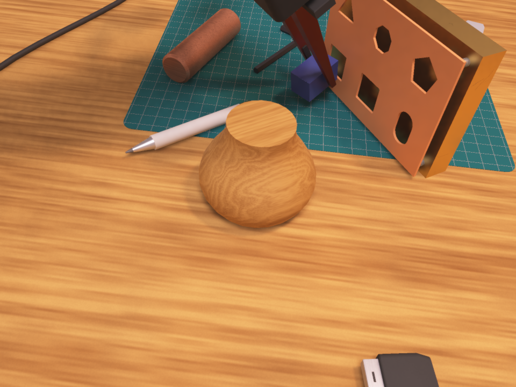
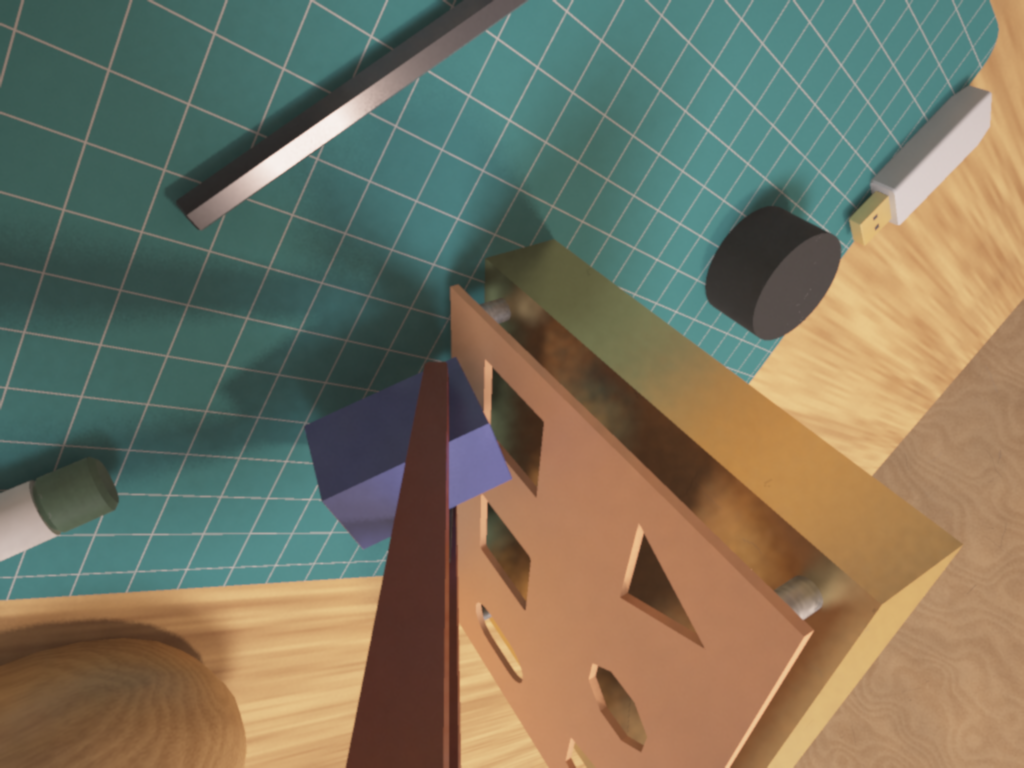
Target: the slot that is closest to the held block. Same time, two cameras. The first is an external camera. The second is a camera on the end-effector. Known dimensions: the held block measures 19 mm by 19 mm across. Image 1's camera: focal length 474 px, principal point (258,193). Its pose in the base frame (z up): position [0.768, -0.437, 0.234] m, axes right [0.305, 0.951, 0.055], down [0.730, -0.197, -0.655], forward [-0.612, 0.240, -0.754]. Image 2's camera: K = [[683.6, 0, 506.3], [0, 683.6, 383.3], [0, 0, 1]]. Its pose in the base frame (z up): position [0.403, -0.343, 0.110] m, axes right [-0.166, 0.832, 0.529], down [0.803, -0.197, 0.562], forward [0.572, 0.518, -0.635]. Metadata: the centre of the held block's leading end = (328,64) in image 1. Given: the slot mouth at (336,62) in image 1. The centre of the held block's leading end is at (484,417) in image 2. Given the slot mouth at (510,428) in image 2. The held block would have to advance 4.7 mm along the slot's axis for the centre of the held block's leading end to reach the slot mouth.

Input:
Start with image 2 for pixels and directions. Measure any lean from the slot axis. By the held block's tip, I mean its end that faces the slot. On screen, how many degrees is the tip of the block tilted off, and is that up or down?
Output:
3°, up
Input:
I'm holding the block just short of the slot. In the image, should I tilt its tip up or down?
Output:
Down
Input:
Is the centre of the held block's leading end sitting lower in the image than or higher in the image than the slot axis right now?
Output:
higher
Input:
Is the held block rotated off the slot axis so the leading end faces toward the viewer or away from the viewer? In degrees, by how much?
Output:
21 degrees toward
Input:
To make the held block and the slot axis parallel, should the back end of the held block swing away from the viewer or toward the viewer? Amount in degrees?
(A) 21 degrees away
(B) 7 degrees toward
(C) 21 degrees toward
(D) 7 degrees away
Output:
C
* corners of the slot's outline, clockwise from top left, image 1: (331,43), (346,57), (341,81), (326,66)
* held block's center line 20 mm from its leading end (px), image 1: (311,78)
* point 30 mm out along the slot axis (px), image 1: (302,71)
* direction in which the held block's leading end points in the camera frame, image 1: [0.71, -0.62, 0.33]
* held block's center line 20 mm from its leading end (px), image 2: (391,461)
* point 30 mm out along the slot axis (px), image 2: (372,485)
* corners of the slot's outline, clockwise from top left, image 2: (484,358), (544,421), (536,498), (483,434)
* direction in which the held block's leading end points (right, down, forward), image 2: [0.90, -0.42, 0.08]
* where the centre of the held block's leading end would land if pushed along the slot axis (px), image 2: (504,409)
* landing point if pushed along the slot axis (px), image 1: (333,63)
